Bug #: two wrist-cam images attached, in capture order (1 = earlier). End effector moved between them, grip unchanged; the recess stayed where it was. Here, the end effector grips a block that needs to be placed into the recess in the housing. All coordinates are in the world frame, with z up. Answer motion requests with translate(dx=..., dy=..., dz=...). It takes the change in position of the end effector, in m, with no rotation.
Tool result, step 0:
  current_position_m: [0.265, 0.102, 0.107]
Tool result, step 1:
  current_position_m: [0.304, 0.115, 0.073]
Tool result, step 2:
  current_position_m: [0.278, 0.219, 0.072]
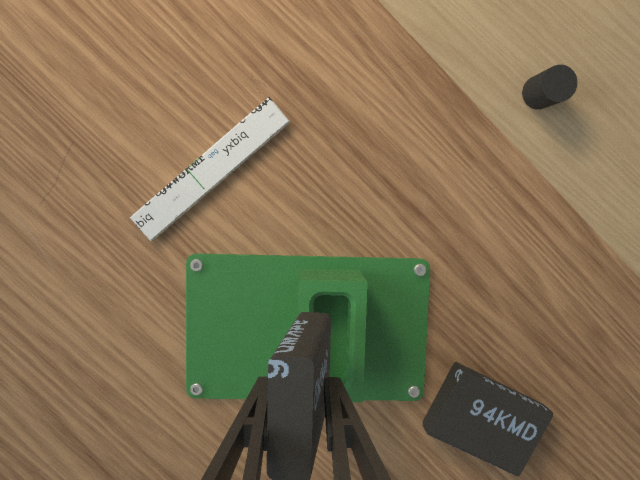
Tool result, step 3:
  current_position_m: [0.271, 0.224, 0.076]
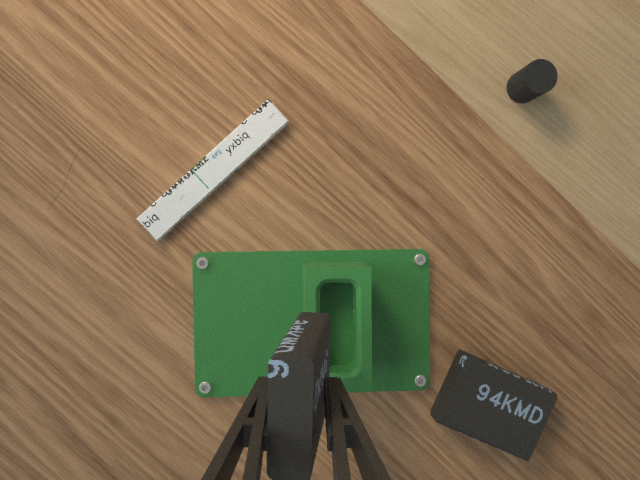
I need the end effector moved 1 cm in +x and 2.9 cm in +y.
translate(dx=0.010, dy=0.029, dz=0.000)
